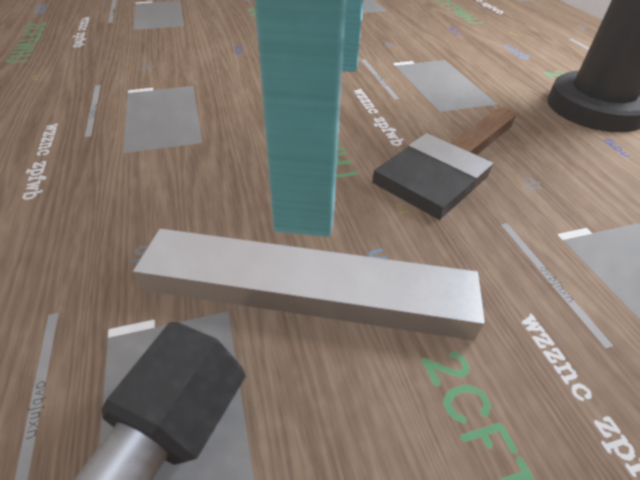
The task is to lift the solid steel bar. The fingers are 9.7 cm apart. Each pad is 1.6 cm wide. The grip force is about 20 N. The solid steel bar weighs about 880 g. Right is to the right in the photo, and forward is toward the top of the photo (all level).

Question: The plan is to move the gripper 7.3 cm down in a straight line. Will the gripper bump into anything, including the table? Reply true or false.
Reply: false
